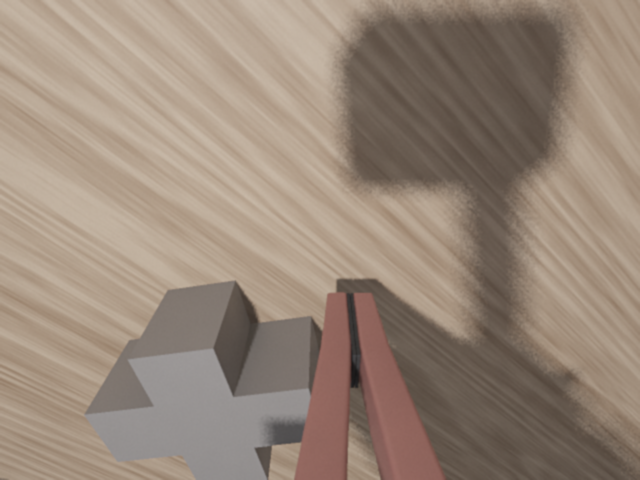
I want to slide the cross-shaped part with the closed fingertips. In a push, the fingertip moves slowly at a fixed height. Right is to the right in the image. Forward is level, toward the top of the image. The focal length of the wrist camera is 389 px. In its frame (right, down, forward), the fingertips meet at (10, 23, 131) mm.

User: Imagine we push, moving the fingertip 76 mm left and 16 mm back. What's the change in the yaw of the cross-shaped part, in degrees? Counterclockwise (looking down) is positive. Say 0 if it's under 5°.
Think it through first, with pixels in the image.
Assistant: The push goes from (349, 308) to (135, 342).
In the image, it goes mostly left.
The center of mass is at (217, 386). Projected to the push's height, it's at (218, 382).
The push's line passes above the center of mass.
Pushing left, above the center of mass, turns it counterclockwise.
Answer: 48

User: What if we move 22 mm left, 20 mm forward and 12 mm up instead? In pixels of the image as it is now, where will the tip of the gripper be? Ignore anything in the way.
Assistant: (278, 279)

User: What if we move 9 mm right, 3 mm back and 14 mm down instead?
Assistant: (370, 290)
